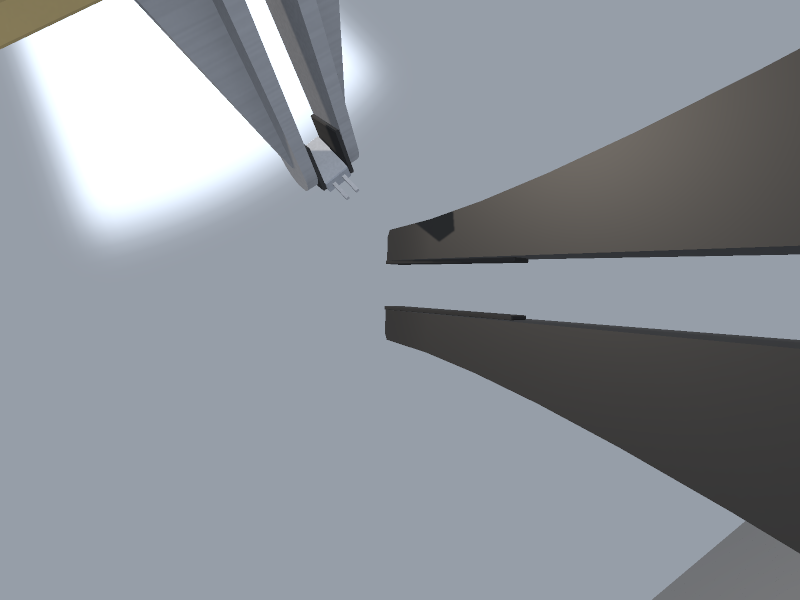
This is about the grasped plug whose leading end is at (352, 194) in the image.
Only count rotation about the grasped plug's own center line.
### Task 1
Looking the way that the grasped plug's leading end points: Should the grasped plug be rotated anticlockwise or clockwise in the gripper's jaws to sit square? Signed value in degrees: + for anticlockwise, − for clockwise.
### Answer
9.0

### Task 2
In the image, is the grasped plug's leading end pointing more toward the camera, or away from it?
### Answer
toward
